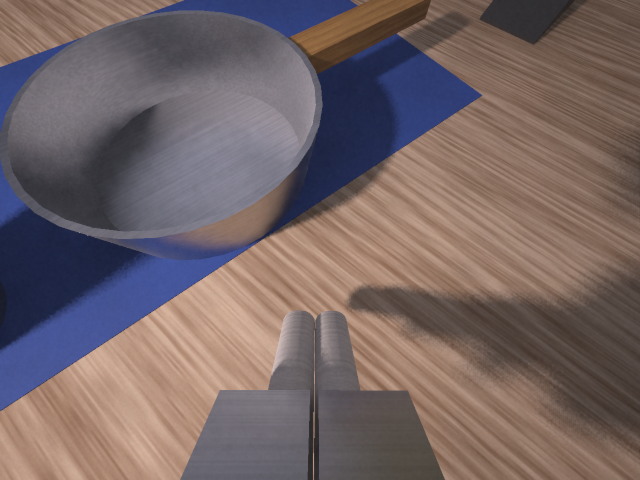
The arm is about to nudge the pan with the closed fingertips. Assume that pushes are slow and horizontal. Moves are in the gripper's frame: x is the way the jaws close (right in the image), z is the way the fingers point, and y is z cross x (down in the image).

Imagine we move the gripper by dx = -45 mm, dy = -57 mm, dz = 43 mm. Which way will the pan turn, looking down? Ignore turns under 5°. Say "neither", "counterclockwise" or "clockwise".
neither

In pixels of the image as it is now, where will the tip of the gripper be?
[232, 184]

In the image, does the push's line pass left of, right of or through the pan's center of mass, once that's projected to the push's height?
Through it

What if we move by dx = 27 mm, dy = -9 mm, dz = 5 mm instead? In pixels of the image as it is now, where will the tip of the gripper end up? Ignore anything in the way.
[375, 298]

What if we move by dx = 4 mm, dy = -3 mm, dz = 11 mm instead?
[323, 303]
